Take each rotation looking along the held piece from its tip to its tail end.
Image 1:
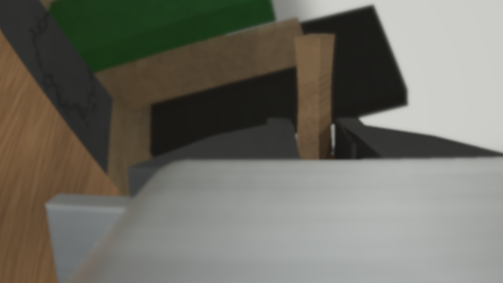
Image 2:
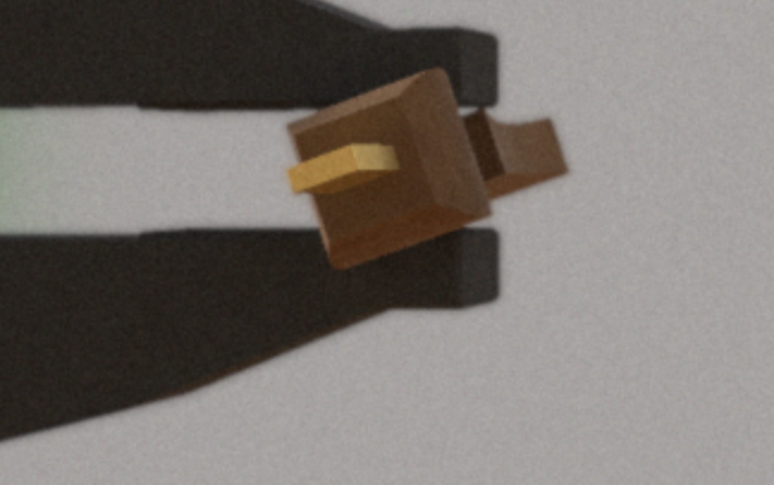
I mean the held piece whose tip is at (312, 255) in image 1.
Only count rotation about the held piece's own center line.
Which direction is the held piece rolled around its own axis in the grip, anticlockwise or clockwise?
anticlockwise
